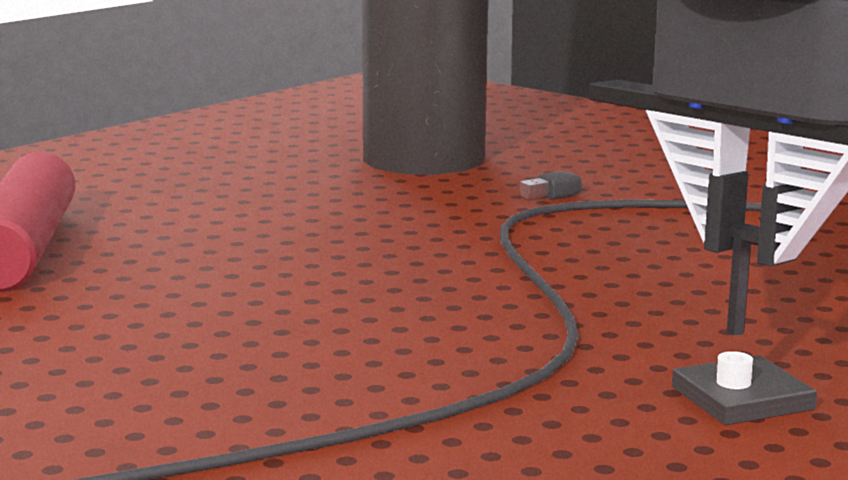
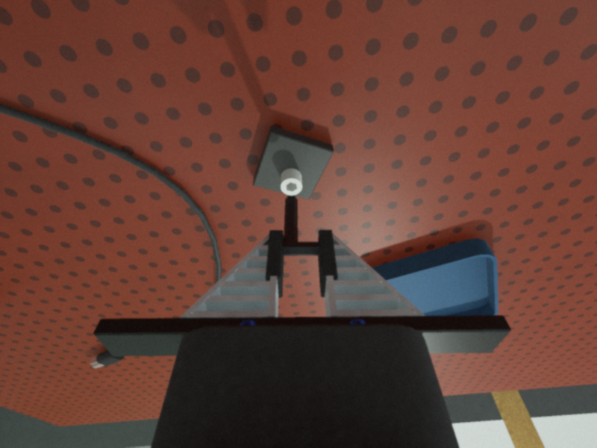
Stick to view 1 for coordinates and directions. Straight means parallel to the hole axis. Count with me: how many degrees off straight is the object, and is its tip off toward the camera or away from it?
4 degrees, toward the camera.
